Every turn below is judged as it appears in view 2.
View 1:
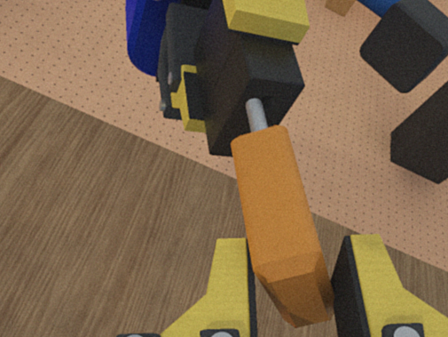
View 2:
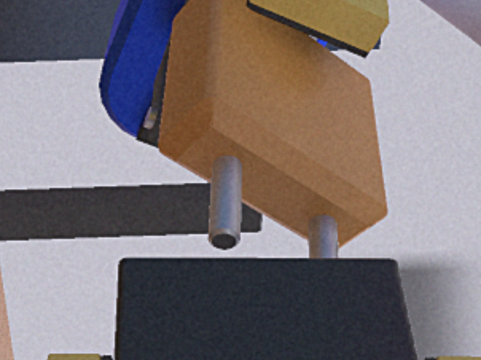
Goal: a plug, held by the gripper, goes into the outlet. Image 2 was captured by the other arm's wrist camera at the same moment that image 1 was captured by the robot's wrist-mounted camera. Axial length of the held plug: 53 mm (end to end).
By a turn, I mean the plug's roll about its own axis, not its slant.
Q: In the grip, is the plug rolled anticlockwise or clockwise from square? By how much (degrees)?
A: Clockwise, 14.4°

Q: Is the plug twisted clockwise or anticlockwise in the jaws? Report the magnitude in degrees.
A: Clockwise, 14.4°

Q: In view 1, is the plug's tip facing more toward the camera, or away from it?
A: Away
